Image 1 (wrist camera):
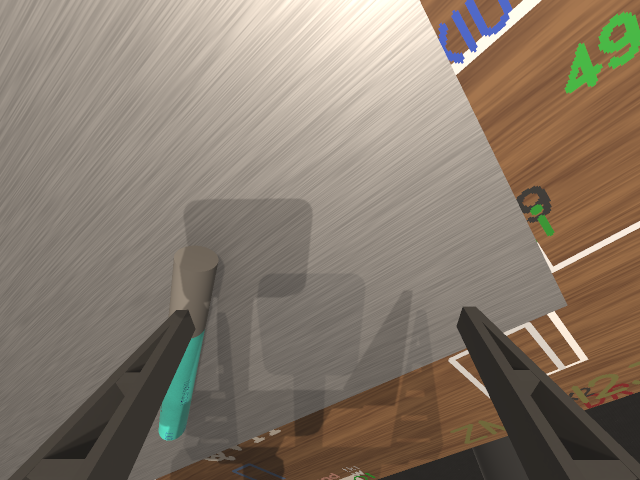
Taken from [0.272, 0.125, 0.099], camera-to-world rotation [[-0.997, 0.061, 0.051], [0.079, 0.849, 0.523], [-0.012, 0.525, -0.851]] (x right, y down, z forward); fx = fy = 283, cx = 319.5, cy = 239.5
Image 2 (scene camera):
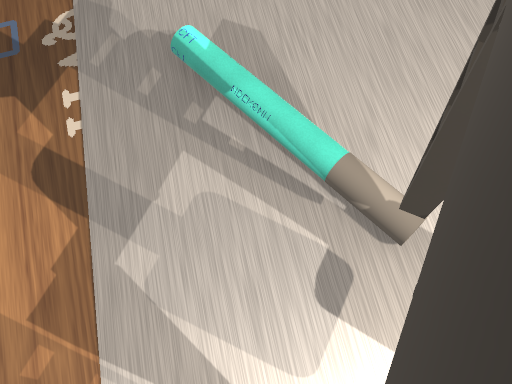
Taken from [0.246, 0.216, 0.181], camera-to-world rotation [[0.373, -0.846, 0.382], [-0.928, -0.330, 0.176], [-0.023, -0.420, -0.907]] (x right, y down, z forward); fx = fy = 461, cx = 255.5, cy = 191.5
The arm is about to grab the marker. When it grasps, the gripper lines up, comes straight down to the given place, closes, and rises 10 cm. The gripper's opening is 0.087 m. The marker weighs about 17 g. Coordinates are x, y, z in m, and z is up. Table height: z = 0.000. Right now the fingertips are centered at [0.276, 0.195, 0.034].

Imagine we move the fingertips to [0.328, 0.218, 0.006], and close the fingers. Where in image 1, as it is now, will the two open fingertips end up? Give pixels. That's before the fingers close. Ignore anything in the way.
[123, 316] and [310, 313]

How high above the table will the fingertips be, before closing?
0.006 m

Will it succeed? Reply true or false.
true

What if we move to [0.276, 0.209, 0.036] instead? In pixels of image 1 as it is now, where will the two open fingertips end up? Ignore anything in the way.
[202, 354] and [454, 352]

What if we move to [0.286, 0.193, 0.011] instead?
[190, 274] and [411, 271]

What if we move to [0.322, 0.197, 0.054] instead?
[10, 388] and [319, 387]

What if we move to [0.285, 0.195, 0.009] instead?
[194, 274] and [412, 271]
